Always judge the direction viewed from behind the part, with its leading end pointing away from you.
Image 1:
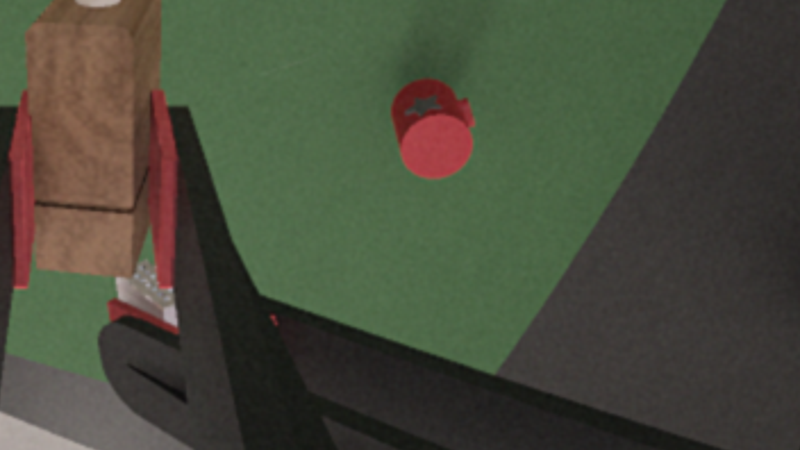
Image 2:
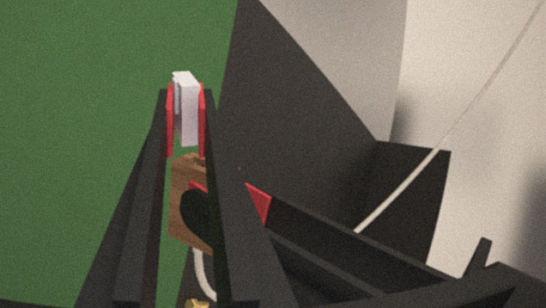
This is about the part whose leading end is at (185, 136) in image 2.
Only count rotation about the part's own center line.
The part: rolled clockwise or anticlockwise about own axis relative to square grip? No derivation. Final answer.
Anticlockwise
